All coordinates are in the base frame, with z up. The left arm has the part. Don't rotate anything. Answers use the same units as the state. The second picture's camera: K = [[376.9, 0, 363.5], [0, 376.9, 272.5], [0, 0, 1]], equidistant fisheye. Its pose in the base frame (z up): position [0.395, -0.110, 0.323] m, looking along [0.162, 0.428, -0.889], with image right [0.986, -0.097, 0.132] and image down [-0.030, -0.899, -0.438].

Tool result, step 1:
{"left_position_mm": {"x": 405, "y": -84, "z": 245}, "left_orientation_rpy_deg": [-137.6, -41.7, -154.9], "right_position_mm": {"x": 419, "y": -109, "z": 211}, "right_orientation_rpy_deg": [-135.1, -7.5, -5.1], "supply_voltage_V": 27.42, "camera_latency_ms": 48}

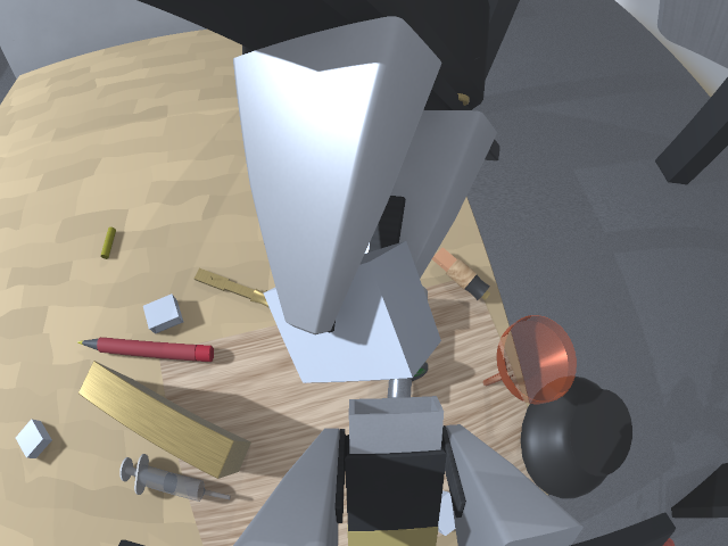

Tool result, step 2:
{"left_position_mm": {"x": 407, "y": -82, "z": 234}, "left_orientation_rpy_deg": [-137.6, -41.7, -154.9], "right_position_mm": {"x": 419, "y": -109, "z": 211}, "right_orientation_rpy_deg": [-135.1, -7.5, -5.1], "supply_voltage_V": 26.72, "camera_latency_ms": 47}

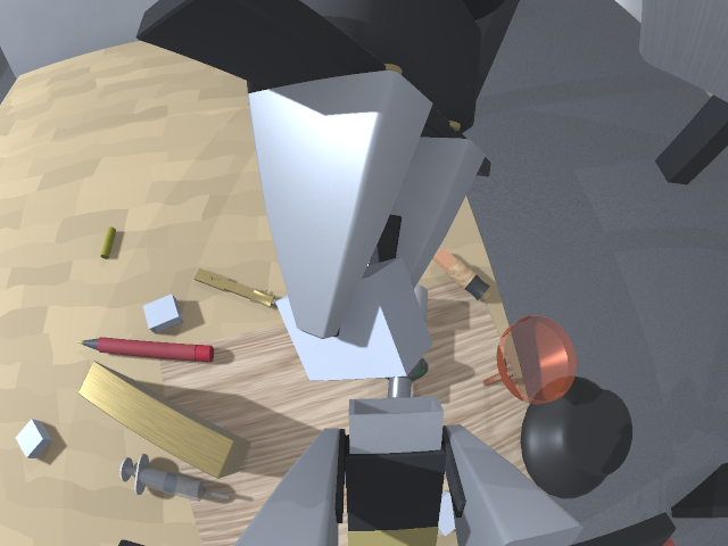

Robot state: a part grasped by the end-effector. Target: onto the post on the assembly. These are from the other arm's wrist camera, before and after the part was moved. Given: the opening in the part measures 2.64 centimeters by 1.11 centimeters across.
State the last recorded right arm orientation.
[-135.1, -7.5, -5.1]
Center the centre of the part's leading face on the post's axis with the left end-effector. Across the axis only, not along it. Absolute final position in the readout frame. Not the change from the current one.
{"x": 414, "y": -83, "z": 235}
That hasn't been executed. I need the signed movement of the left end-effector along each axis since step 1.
{"x": 2, "y": 2, "z": -11}
